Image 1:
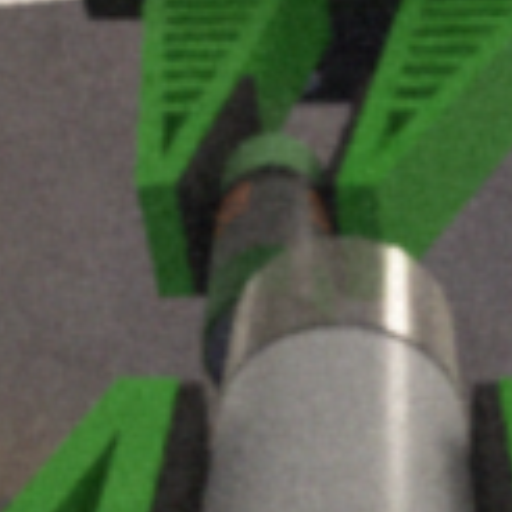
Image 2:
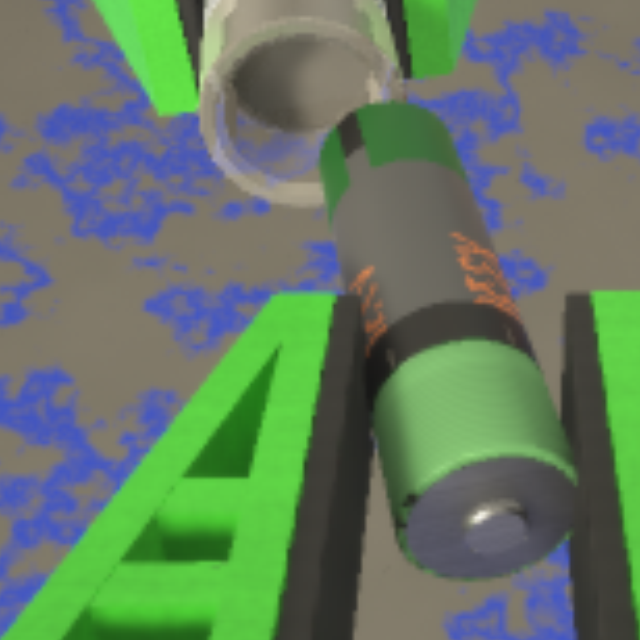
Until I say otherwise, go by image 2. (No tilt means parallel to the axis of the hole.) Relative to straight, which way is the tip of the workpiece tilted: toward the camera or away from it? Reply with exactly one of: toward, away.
toward

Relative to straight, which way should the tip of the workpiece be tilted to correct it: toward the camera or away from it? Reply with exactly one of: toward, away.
away

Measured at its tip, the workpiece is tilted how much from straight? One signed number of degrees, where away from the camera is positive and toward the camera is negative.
-4°

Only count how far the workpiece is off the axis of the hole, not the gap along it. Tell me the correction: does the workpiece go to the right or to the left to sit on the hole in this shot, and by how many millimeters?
To the left, 7.7 millimeters

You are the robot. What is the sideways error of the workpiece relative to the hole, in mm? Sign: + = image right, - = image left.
+7.7 mm

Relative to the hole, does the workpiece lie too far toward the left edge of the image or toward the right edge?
It lies too far toward the right edge.

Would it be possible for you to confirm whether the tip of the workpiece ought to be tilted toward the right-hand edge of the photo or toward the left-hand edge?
It ought to be tilted toward the right-hand edge.

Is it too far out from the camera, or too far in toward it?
Too far out from the camera, 4.3 mm.

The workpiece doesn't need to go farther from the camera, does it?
No, it doesn't.

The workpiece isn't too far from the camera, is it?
Yes, it is.
